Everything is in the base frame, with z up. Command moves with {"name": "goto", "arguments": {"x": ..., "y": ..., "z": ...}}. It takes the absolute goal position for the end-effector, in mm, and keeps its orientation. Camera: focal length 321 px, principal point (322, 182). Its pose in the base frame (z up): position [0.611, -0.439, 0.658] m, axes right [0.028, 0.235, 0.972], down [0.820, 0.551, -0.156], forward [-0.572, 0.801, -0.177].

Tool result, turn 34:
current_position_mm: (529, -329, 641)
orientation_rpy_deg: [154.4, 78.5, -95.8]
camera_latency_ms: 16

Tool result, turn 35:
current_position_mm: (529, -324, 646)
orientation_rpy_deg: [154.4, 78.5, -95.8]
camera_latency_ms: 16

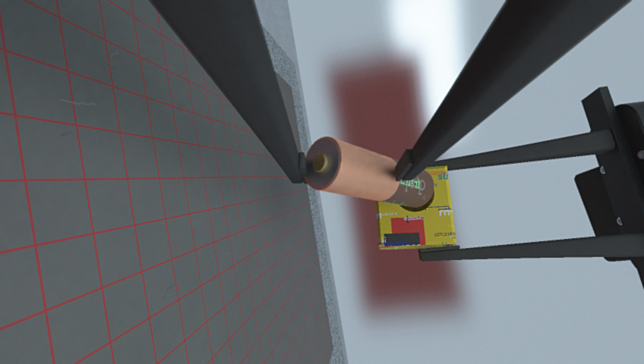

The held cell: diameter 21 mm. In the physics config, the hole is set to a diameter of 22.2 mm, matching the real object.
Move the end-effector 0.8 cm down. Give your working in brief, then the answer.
Now at (529, -324, 646)
Move by (0, 0, -8)
x: 529 + 0 = 529
y: -324 + 0 = -324
z: 646 - 8 = 638
So: {"name": "goto", "arguments": {"x": 529, "y": -324, "z": 638}}

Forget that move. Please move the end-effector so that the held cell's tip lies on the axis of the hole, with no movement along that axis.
{"name": "goto", "arguments": {"x": 529, "y": -324, "z": 646}}
